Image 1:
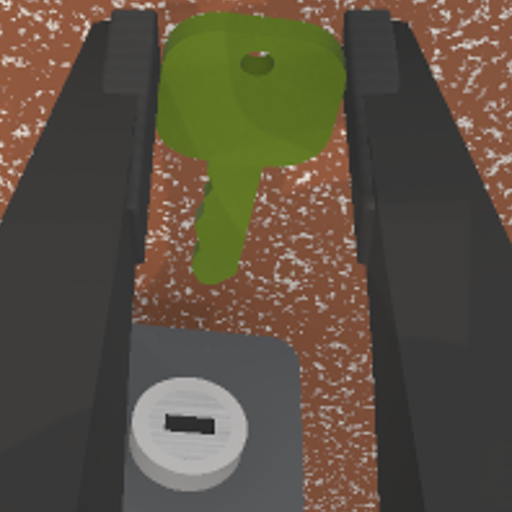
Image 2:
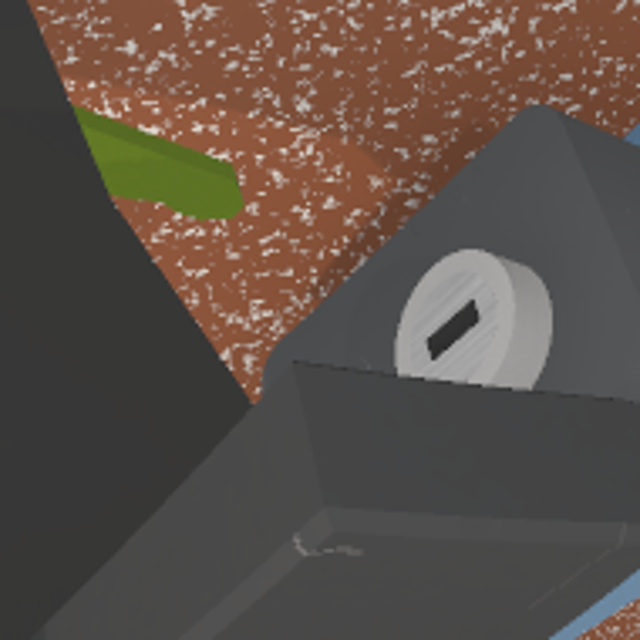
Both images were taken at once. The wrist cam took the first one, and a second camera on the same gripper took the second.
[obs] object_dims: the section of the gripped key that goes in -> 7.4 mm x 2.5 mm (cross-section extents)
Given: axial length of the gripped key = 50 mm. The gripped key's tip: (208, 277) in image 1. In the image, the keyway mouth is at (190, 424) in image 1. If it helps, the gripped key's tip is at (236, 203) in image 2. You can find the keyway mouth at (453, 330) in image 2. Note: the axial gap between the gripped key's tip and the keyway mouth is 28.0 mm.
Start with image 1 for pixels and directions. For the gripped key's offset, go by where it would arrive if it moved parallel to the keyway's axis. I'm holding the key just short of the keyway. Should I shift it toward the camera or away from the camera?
I should shift it toward the camera.

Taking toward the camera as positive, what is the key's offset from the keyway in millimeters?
-9.2 mm
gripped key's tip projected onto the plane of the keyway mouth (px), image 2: (427, 269)
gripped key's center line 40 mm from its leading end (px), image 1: (250, 84)
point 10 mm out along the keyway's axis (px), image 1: (197, 393)
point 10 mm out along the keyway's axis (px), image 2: (387, 310)

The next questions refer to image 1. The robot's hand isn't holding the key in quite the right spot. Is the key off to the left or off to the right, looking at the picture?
It's off to the left.

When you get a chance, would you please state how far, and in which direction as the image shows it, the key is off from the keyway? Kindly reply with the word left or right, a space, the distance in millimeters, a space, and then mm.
left 2.2 mm
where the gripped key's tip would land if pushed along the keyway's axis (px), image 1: (187, 375)

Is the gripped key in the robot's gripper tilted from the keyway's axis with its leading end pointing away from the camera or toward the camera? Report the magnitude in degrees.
0 degrees
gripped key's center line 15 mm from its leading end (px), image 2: (117, 160)

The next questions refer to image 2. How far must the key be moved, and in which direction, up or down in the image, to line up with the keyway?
5.6 mm down
